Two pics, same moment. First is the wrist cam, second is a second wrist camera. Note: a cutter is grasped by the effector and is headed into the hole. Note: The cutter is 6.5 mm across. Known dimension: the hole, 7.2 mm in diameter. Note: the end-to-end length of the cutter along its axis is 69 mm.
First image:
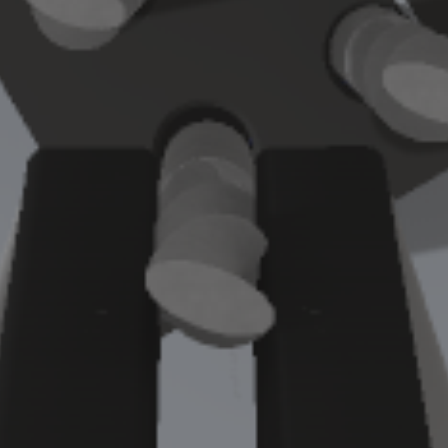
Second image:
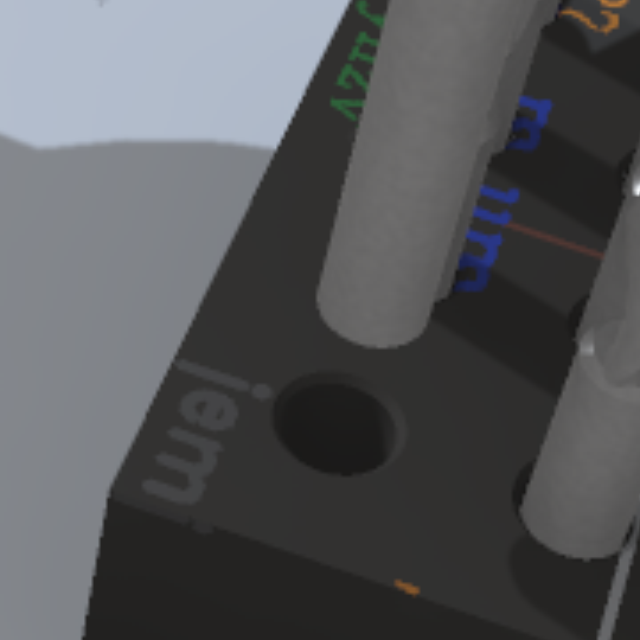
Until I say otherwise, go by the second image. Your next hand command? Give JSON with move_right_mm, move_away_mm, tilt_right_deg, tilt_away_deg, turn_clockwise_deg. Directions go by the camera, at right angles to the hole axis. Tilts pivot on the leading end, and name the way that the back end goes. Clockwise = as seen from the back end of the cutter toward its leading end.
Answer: {"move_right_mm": -0.1, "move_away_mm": 0.1, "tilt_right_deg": 0, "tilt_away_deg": 0, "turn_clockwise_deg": 0}
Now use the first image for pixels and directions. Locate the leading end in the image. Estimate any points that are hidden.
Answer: (207, 165)
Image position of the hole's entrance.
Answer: (205, 153)
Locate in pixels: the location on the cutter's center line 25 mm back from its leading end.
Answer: (208, 201)
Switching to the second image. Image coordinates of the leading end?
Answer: (371, 312)
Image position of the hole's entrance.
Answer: (339, 423)
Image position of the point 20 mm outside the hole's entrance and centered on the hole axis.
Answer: (403, 188)
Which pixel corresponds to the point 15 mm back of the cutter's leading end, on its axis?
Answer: (422, 123)
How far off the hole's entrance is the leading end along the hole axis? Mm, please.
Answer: 10.1 mm
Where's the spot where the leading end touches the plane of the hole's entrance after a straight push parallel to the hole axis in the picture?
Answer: (340, 425)
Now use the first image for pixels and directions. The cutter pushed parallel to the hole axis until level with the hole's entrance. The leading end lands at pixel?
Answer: (207, 153)
